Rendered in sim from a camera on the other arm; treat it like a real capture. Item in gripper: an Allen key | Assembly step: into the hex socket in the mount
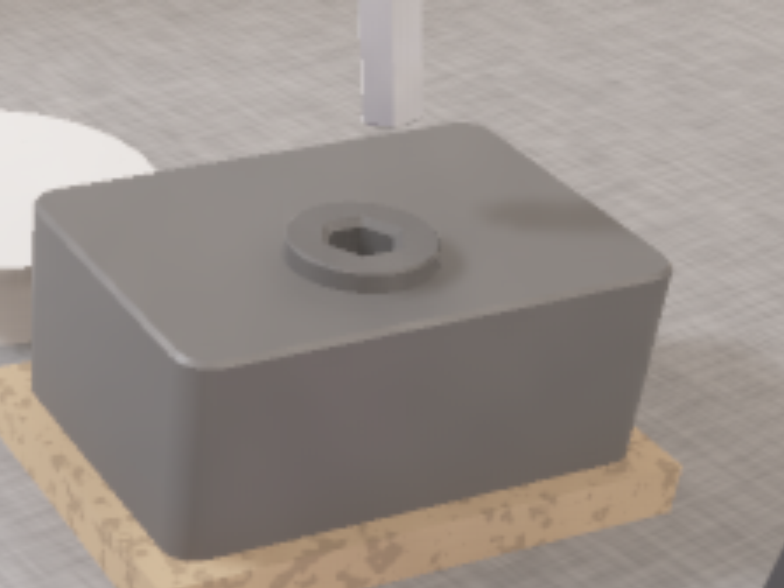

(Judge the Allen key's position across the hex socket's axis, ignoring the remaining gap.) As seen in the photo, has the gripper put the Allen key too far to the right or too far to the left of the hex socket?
It has put it too far to the right.
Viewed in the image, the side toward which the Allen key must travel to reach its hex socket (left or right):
Left
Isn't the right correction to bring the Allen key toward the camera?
Yes
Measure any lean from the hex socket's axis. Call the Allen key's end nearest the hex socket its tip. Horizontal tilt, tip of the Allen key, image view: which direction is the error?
Right
